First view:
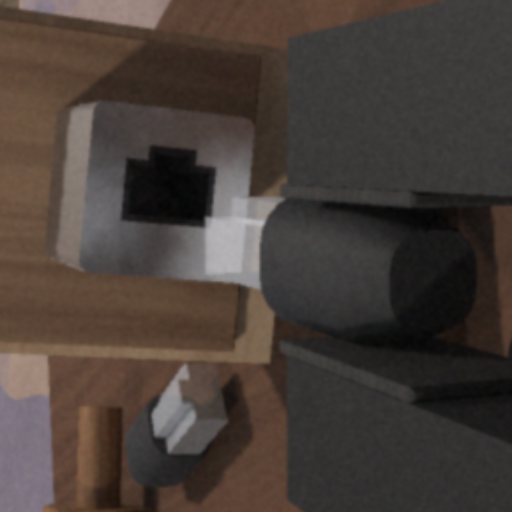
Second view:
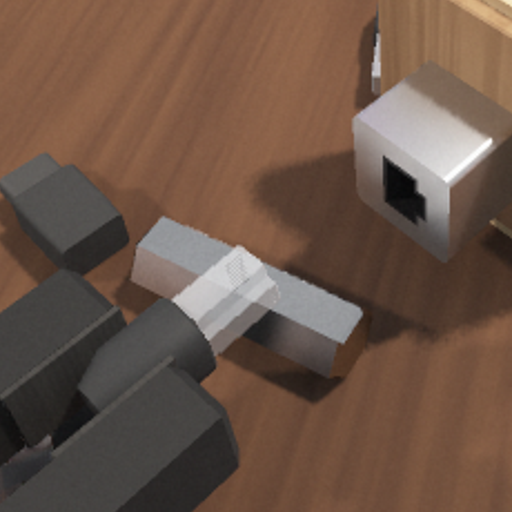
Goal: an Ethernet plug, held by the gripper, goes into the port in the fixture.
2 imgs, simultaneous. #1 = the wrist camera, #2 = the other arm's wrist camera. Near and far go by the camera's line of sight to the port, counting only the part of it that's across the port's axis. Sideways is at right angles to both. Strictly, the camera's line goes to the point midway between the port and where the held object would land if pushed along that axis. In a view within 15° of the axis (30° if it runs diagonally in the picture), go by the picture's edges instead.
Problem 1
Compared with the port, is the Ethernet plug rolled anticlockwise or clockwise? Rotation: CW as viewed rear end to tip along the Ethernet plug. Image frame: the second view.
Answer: anticlockwise
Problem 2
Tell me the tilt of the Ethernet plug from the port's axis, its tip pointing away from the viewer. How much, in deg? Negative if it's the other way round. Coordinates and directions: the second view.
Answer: -2.7
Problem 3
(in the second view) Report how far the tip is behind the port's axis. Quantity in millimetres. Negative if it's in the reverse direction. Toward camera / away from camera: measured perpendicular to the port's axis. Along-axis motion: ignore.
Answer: 1.6
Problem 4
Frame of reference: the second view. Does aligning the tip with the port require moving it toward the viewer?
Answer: yes
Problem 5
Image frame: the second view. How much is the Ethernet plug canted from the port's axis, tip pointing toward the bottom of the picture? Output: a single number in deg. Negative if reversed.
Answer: -0.7
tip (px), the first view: [249, 243]
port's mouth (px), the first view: [169, 193]
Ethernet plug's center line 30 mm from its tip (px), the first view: [406, 275]
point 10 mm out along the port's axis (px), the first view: [195, 195]
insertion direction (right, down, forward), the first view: [-0.33, -0.02, 0.95]
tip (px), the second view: [259, 274]
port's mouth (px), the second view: [400, 190]
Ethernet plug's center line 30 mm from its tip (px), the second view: [116, 394]
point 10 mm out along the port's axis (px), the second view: [363, 222]
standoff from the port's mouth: 30.7 mm
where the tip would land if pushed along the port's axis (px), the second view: [381, 173]
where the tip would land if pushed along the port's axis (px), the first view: [159, 227]
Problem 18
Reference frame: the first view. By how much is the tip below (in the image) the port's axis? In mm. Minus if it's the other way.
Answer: 5.1
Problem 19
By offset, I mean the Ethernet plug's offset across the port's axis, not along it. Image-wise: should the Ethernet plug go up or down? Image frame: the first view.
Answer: Up
